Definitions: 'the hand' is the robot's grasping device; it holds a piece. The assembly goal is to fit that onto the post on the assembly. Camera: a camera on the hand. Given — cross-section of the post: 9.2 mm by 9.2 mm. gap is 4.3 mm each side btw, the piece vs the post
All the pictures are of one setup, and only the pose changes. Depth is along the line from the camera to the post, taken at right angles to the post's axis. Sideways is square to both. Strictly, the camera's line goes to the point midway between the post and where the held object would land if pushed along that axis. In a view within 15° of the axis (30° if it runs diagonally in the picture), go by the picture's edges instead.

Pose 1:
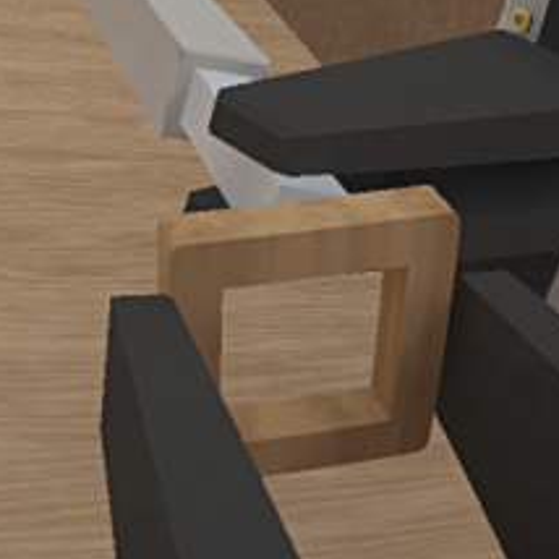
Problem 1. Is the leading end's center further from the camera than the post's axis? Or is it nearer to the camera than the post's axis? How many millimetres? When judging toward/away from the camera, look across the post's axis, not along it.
7 mm nearer

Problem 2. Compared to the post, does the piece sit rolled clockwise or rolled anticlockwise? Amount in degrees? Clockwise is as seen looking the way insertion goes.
16° anticlockwise
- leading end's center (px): (295, 325)

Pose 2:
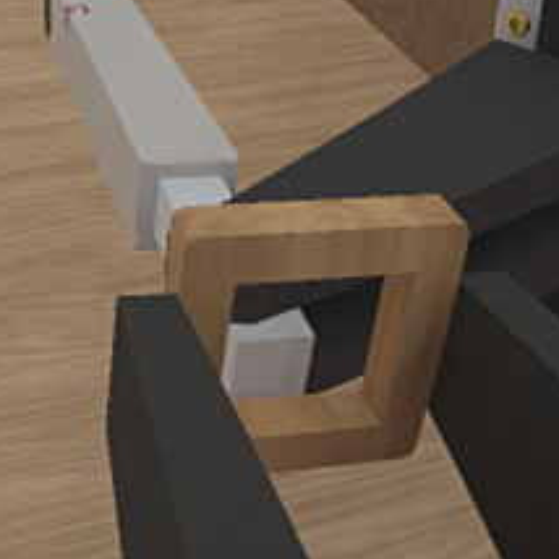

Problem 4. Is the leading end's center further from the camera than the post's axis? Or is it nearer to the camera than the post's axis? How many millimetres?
14 mm nearer

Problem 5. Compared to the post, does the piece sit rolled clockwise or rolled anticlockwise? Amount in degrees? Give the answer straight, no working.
0°
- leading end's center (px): (294, 324)

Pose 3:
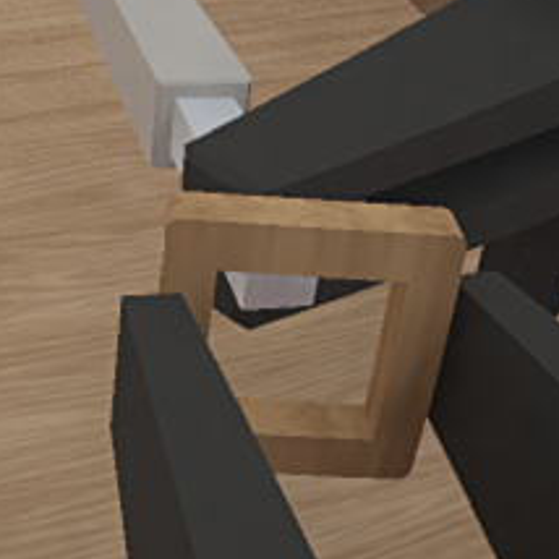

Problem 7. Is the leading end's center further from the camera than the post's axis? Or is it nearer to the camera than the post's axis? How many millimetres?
10 mm nearer

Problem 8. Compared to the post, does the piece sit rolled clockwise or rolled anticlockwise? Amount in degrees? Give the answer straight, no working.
0°
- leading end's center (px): (294, 325)

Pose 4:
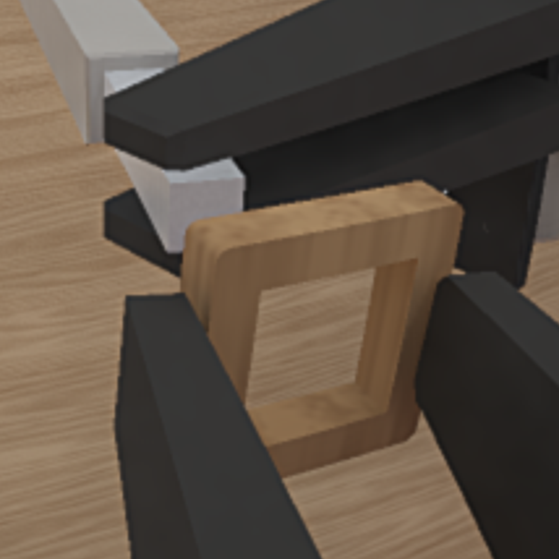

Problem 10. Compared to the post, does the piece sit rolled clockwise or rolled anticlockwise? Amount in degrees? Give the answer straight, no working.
2° clockwise
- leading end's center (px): (296, 326)

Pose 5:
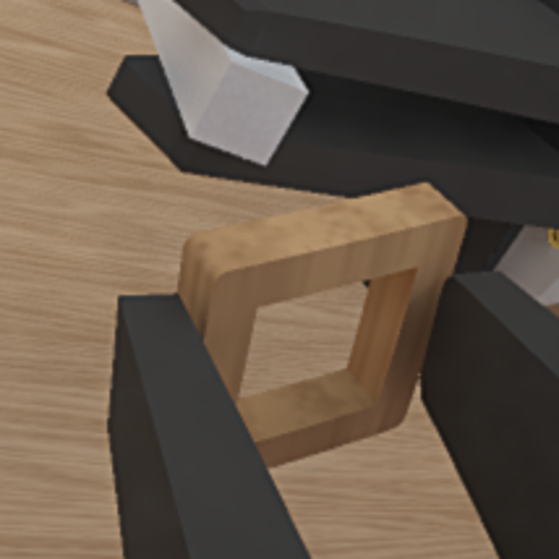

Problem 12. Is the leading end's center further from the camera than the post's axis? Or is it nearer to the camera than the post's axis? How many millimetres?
15 mm further

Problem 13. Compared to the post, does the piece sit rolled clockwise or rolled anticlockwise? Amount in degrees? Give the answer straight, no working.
22° anticlockwise
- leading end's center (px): (291, 322)

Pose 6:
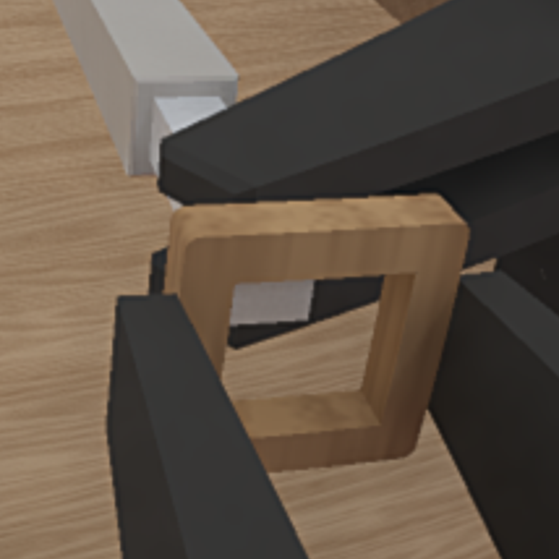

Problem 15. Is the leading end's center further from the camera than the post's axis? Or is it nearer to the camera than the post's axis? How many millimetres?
0 mm

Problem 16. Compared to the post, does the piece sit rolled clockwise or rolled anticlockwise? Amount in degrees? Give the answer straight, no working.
0°
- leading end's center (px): (294, 324)
